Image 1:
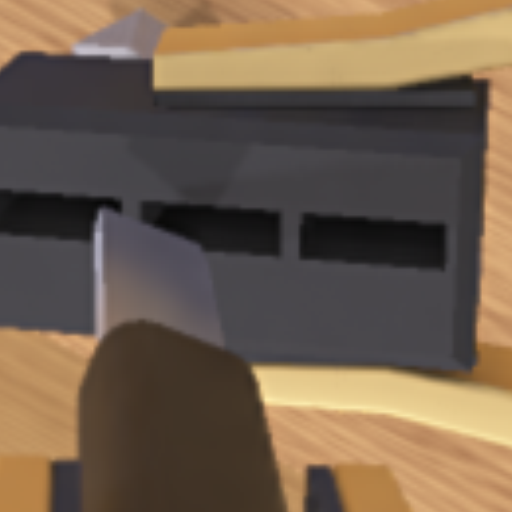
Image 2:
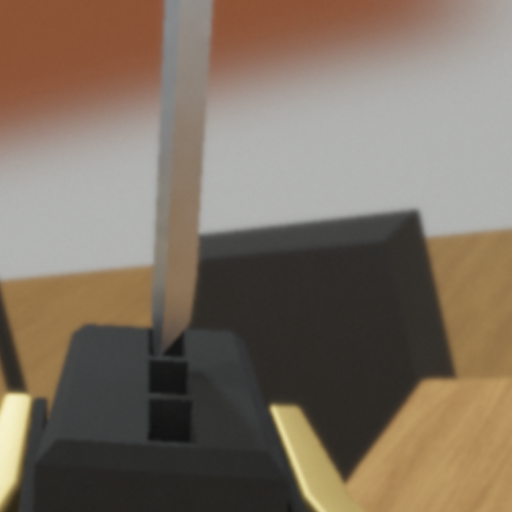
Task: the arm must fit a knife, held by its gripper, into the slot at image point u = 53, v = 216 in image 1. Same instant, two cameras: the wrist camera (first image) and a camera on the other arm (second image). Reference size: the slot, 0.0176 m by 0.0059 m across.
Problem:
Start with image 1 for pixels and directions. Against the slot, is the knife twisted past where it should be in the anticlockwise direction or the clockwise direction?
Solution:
clockwise
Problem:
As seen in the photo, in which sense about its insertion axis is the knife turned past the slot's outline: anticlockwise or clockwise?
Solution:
clockwise
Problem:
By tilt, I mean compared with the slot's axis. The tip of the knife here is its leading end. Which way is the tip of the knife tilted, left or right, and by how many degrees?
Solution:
Left, 11.9 degrees
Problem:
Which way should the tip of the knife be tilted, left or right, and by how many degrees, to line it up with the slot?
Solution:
Right, 11.9 degrees
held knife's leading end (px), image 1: (149, 229)
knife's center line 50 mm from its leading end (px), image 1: (165, 371)
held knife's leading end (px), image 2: (172, 338)
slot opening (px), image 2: (167, 342)
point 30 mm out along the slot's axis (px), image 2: (175, 157)
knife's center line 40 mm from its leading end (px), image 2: (185, 78)
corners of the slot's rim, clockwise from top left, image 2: (148, 328), (184, 330), (187, 357), (148, 355)
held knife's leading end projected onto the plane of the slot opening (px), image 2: (170, 364)
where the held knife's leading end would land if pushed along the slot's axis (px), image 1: (154, 221)
